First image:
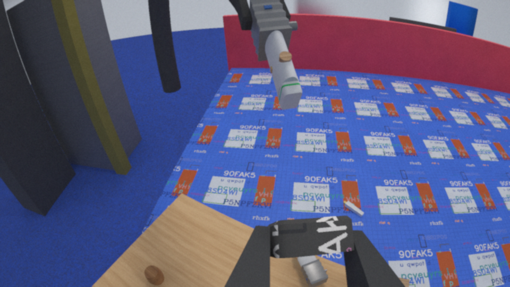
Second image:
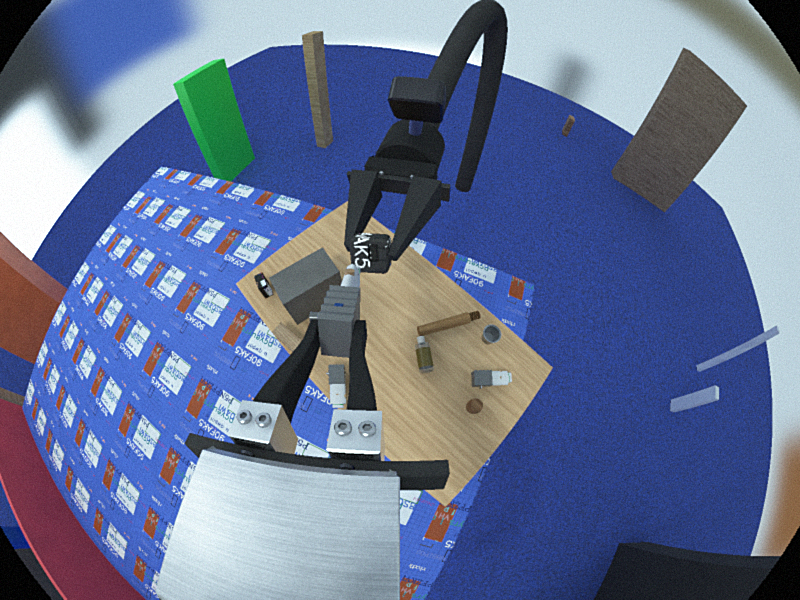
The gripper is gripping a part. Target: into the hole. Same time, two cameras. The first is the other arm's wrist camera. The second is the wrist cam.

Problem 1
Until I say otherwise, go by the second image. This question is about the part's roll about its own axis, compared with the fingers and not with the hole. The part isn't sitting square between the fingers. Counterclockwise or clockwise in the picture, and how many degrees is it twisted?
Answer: Clockwise, 6°
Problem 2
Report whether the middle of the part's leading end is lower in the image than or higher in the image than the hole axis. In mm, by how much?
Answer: Higher, 6.8 mm
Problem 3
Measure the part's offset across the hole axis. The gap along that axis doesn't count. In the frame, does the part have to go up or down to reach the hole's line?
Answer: It has to go down in the frame.
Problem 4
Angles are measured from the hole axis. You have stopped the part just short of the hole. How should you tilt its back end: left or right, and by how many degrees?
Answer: Left, 9°
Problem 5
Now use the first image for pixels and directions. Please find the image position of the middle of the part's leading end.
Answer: (291, 101)
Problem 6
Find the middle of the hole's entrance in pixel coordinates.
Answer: (298, 220)
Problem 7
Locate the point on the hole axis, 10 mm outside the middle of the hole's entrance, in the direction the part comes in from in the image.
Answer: (297, 199)
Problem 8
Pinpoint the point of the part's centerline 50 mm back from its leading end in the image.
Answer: (269, 31)
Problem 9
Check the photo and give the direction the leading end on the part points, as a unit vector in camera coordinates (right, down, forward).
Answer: [0.19, 0.92, -0.34]
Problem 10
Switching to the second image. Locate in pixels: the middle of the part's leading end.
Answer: (353, 276)
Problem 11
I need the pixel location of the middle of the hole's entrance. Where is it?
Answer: (373, 253)
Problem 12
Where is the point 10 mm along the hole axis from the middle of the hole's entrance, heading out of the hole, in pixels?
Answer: (370, 257)
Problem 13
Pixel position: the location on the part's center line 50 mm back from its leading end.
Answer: (341, 317)
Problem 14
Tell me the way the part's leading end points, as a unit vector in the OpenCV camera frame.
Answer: [0.00, -0.53, 0.85]
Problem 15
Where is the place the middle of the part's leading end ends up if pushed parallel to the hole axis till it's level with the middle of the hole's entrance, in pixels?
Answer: (373, 246)
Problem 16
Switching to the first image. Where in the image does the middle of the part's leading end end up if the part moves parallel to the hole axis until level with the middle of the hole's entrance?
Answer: (302, 219)
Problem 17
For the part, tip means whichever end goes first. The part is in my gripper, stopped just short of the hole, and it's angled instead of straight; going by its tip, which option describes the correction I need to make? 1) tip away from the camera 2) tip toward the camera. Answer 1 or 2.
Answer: 2
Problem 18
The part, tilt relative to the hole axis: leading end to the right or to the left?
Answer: Right
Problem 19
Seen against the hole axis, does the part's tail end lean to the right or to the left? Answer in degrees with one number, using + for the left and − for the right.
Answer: 9
